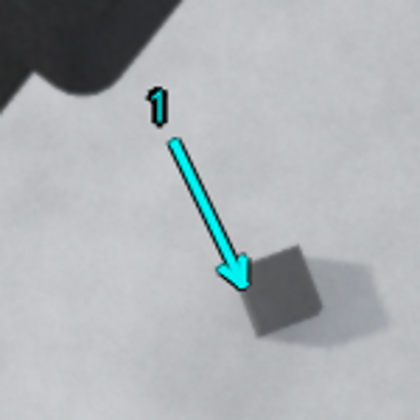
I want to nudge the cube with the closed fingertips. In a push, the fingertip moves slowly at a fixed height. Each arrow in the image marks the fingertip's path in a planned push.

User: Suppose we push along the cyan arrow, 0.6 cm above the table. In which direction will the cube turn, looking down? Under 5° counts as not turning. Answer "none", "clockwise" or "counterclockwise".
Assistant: counterclockwise
